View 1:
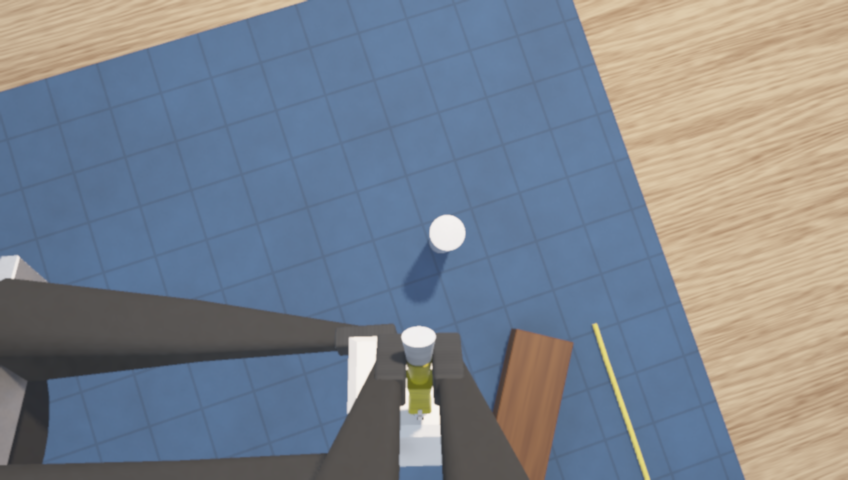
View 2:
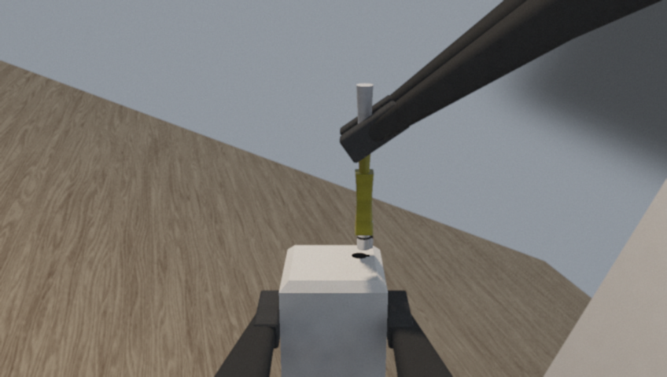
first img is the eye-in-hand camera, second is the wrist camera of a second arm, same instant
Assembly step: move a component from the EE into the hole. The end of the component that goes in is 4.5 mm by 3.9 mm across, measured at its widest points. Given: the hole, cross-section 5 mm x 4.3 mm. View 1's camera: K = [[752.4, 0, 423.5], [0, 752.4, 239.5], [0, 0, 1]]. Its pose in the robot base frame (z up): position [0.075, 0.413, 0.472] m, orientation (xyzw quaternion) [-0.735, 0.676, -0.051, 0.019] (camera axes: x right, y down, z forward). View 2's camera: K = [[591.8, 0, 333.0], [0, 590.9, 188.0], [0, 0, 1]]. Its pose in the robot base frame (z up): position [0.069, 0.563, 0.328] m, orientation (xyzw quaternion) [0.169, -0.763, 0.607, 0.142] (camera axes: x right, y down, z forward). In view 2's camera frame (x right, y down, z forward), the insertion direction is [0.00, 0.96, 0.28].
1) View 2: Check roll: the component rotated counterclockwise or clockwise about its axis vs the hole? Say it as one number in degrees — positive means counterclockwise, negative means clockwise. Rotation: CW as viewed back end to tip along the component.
-1

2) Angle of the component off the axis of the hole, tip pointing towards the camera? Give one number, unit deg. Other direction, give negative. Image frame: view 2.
0

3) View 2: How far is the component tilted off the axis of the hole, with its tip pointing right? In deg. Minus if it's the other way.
1

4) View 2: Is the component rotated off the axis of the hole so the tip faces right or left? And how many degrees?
1° right
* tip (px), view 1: x=420, y=410
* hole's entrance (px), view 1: x=420, y=408
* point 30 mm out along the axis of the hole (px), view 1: x=419, y=365
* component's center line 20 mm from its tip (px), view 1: x=419, y=382
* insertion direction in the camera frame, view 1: [0.00, 0.51, 0.86]
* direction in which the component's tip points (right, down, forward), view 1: [0.00, 0.52, 0.86]
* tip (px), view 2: x=363, y=248
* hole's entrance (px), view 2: x=359, y=255
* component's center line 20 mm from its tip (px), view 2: x=364, y=180
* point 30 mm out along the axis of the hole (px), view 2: x=360, y=152
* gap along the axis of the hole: 2.3 mm
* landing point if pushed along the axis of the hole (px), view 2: x=363, y=255
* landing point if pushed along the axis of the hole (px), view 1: x=420, y=413

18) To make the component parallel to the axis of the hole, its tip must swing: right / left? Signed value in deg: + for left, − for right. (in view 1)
0

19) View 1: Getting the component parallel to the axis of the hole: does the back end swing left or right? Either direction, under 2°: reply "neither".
neither
